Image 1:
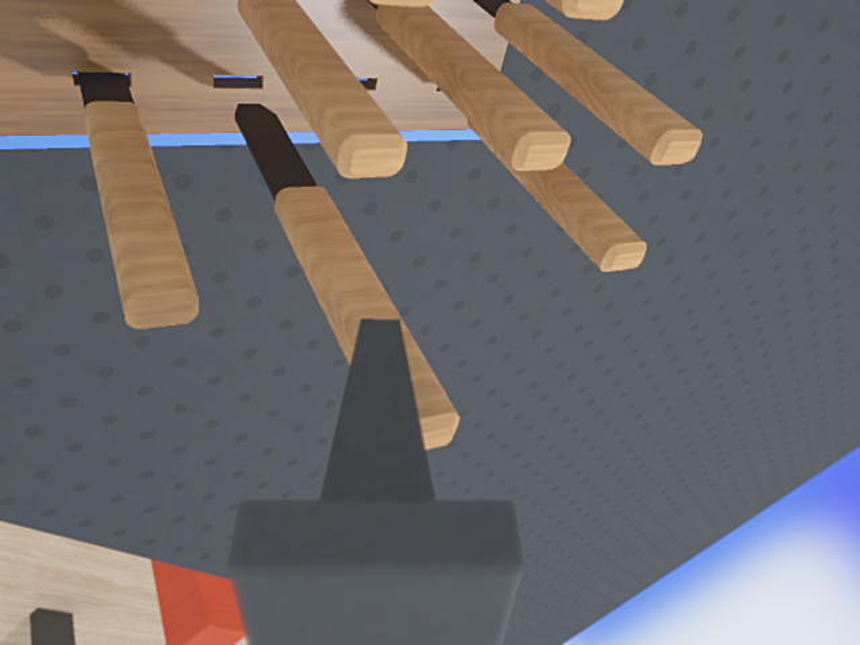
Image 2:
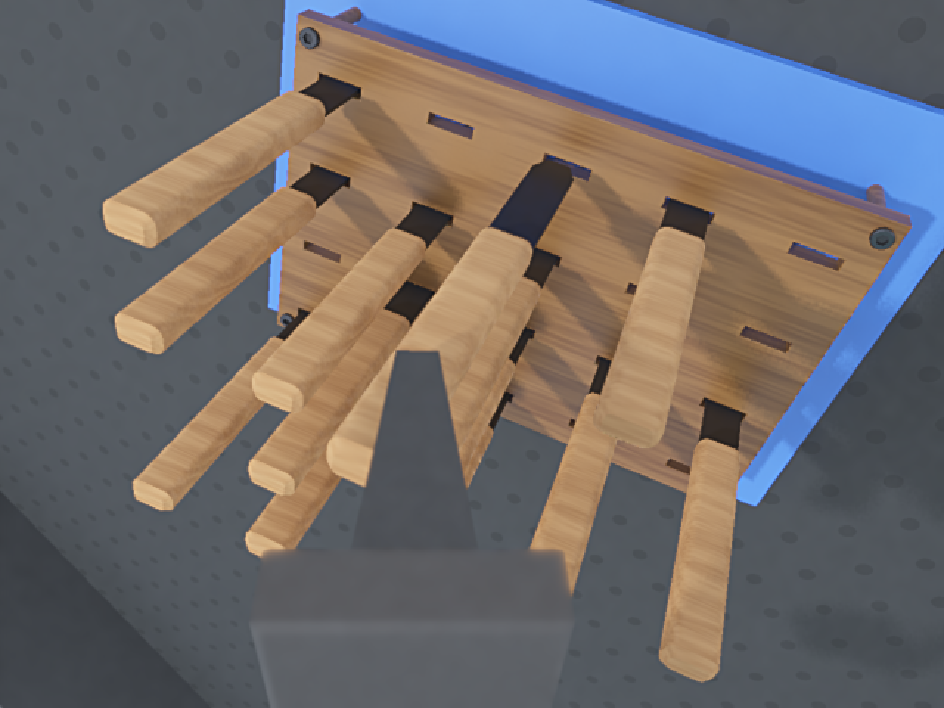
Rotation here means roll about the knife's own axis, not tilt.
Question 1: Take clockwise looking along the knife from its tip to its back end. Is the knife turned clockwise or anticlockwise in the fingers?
Anticlockwise

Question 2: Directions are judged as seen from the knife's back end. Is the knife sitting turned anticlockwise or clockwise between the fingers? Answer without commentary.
Clockwise

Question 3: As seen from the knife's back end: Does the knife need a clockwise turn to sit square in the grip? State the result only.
No

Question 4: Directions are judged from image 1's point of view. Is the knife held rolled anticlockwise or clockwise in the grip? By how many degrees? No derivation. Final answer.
Clockwise, 8°
